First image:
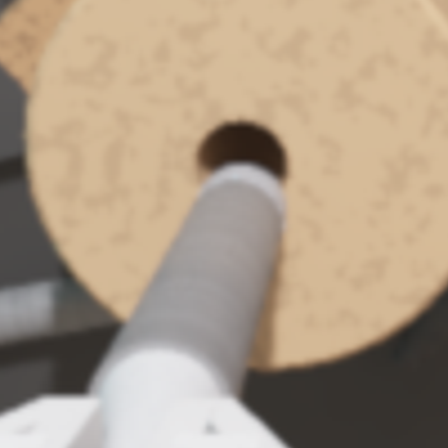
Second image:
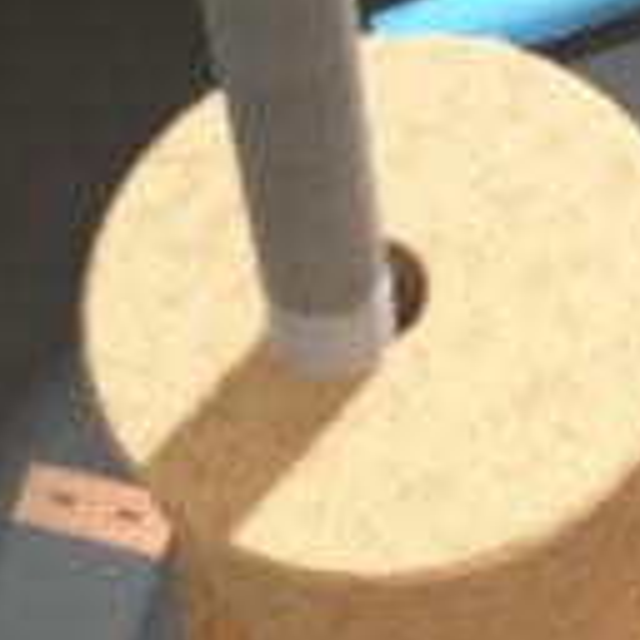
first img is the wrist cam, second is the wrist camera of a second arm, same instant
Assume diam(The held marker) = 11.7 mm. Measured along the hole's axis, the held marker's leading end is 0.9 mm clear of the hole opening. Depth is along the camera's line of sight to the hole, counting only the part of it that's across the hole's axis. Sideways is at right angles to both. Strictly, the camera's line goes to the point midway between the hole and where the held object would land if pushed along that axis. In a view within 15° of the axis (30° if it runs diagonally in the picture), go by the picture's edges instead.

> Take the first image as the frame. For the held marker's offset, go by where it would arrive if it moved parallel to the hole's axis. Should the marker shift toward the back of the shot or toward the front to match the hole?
Toward the front

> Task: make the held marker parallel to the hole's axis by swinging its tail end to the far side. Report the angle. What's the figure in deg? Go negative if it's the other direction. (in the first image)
9
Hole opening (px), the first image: (242, 165)
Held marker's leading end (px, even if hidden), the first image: (242, 209)
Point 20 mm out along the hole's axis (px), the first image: (226, 218)
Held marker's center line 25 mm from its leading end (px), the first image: (226, 248)
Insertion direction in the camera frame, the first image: [0.00, -0.40, 0.92]
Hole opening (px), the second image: (367, 291)
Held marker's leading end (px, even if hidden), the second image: (332, 333)
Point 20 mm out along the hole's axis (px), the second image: (326, 193)
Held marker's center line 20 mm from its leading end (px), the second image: (313, 212)
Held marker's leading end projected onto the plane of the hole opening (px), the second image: (334, 337)
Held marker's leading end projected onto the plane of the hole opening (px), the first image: (243, 207)

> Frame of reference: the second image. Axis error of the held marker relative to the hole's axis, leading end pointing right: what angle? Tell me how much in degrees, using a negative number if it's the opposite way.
-8
